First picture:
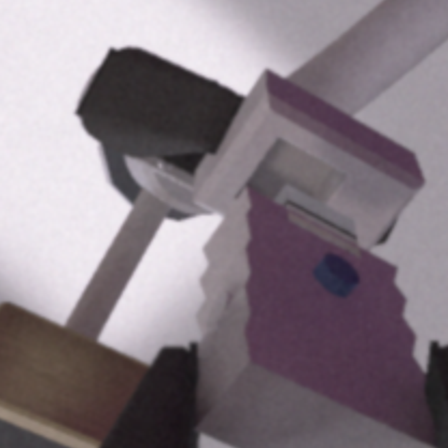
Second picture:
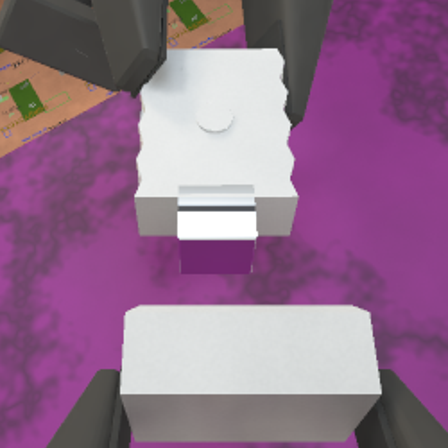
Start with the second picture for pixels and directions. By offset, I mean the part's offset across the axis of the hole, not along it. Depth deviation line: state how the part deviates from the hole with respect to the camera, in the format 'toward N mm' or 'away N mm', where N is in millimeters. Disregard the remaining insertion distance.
away 0.8 mm
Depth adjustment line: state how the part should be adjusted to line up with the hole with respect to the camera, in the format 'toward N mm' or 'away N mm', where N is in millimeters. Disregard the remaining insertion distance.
toward 0.8 mm
